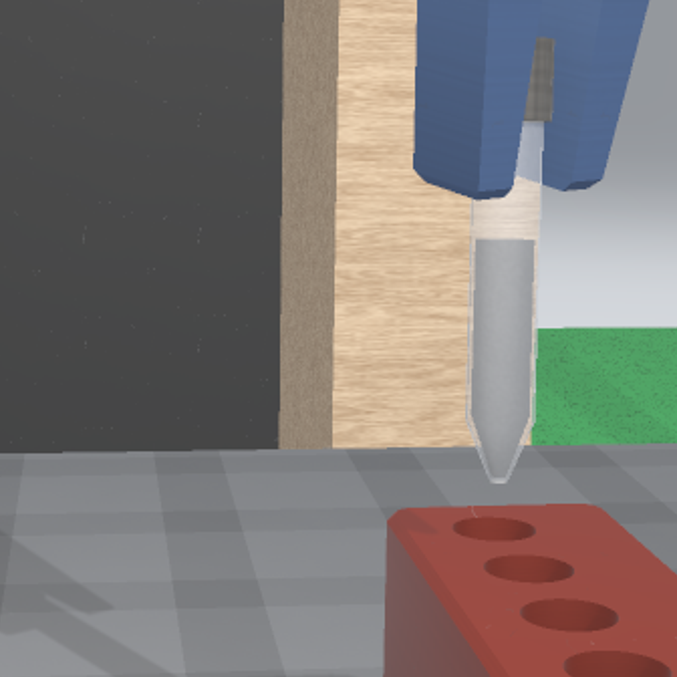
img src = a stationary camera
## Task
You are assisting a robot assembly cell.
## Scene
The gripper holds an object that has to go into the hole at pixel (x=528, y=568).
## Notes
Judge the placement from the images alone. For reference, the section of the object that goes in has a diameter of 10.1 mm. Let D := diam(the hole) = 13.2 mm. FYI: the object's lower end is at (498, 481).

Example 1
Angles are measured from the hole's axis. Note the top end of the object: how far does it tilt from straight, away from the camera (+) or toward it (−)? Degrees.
5°

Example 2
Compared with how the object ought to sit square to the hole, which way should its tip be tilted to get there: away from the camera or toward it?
Away from the camera

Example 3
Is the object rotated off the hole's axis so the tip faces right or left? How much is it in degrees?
0 degrees

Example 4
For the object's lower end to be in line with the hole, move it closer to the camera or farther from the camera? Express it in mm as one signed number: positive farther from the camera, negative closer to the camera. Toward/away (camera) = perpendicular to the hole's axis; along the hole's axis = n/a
-5.8

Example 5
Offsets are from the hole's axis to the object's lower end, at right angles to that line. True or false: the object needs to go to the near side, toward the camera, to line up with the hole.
True

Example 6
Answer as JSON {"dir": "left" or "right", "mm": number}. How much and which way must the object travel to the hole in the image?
{"dir": "right", "mm": 4.9}

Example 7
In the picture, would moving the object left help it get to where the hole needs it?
No

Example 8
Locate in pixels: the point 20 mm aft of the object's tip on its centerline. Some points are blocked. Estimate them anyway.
(502, 347)

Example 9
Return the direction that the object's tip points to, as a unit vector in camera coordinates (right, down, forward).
[-0.01, 0.99, 0.10]

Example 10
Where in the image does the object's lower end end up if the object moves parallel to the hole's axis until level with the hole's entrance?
(495, 554)

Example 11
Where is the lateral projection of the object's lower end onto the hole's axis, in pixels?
(531, 493)
